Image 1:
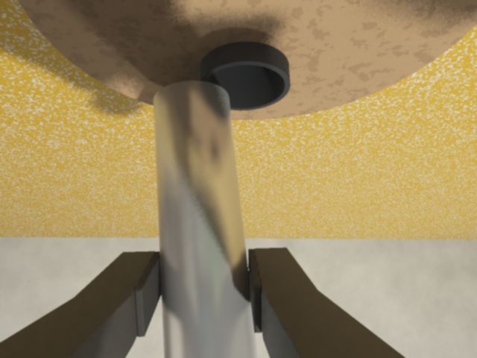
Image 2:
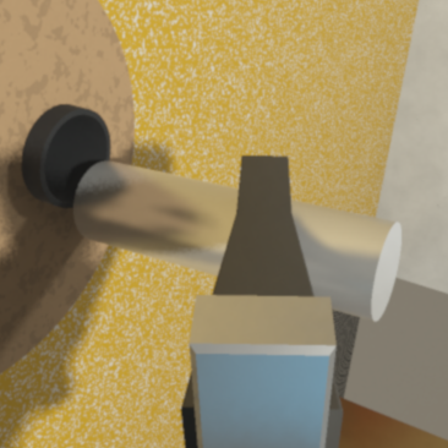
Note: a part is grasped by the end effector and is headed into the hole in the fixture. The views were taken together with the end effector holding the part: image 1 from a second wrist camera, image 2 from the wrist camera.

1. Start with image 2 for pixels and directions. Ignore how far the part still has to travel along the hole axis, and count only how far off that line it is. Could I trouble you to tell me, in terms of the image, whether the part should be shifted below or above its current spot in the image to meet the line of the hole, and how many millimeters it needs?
Above, 7 mm
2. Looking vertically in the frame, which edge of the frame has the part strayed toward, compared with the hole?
The bottom edge
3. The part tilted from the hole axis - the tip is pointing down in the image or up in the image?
Down
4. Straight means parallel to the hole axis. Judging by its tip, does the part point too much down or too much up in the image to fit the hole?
down
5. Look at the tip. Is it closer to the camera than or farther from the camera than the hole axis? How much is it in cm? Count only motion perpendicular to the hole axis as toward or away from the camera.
Farther, 1.2 cm
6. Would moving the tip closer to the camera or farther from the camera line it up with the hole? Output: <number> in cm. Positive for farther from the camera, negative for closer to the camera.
-1.2
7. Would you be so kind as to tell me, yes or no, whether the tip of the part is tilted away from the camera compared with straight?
Yes
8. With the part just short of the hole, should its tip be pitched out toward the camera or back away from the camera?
Out toward the camera
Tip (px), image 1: [191, 101]
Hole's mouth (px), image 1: [244, 88]
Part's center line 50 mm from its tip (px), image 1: [207, 306]
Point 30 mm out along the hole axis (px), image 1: [249, 207]
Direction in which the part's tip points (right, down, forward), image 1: [-0.11, -0.95, 0.30]
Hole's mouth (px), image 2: [78, 159]
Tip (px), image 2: [102, 200]
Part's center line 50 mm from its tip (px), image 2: [293, 248]
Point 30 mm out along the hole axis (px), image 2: [193, 193]
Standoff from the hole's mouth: 0.1 cm
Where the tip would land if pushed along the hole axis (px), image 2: [99, 199]
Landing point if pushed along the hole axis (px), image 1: [191, 98]
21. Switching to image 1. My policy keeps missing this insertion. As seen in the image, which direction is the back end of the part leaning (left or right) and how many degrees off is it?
Right, 4 degrees
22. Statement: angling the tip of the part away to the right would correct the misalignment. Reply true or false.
true
